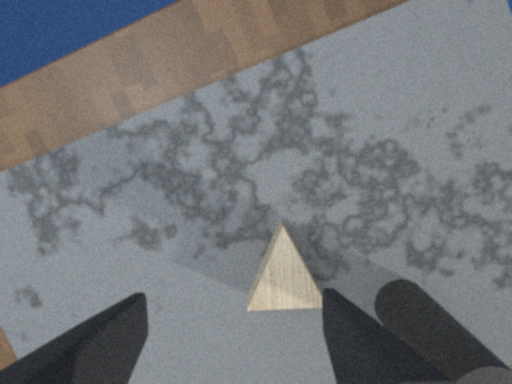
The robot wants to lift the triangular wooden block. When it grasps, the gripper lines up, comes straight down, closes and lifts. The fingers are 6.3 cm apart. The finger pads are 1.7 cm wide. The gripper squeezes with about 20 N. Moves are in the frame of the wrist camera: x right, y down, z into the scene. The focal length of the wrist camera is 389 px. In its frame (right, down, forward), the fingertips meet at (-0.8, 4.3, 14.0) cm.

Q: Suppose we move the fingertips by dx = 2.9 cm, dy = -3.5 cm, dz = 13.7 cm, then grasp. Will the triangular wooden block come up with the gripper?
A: No.
